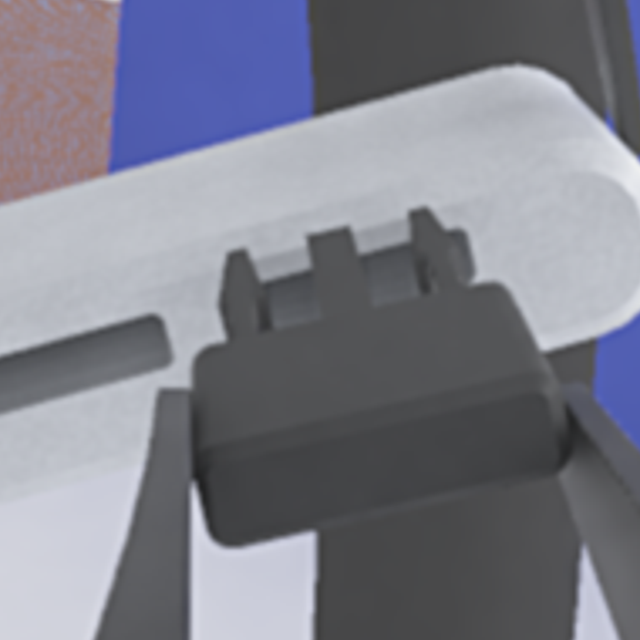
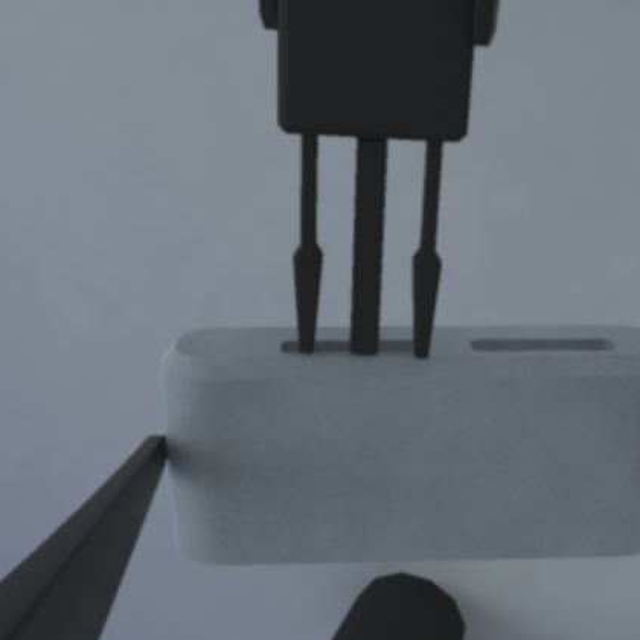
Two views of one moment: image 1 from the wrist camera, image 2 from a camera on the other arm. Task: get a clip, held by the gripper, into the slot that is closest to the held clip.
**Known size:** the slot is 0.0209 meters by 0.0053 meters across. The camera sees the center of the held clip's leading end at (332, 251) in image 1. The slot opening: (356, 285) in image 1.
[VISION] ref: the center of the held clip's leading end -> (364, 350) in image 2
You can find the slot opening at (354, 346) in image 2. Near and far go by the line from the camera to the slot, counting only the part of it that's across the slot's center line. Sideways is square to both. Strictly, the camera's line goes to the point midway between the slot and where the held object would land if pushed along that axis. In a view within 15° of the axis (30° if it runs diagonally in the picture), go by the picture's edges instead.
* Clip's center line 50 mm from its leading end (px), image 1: (380, 450)
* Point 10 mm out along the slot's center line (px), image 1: (371, 322)
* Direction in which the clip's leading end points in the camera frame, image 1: [-0.08, -0.29, 0.95]
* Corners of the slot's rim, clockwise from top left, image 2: (282, 340), (425, 339), (428, 351), (280, 352)
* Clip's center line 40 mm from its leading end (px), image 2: (376, 48)
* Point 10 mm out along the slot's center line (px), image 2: (354, 278)
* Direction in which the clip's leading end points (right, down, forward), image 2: [-0.06, 0.90, 0.42]
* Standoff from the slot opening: 0.6 mm
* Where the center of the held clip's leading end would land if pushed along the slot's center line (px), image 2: (364, 354)
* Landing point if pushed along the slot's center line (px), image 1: (331, 249)
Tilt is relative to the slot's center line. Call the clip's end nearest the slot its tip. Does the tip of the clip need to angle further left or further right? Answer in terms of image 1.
Further left
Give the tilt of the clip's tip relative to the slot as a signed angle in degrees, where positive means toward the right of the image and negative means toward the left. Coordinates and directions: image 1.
+1.9°
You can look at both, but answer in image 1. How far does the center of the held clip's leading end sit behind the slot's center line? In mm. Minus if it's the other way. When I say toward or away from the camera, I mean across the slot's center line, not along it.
-3.8
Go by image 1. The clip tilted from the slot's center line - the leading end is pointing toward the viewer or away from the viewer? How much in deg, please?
Away, 3.0°
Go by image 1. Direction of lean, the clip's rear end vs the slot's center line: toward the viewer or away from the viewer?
Toward
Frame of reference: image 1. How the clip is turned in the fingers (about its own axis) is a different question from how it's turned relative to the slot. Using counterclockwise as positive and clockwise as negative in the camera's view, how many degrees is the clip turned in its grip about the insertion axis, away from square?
+13.0°
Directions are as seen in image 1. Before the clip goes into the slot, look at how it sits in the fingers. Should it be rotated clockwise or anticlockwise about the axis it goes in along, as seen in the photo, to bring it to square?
It should be rotated clockwise.
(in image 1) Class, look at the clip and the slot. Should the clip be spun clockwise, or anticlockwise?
anticlockwise
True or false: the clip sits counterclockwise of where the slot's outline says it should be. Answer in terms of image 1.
False.
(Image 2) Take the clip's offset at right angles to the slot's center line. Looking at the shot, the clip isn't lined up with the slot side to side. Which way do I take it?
Left
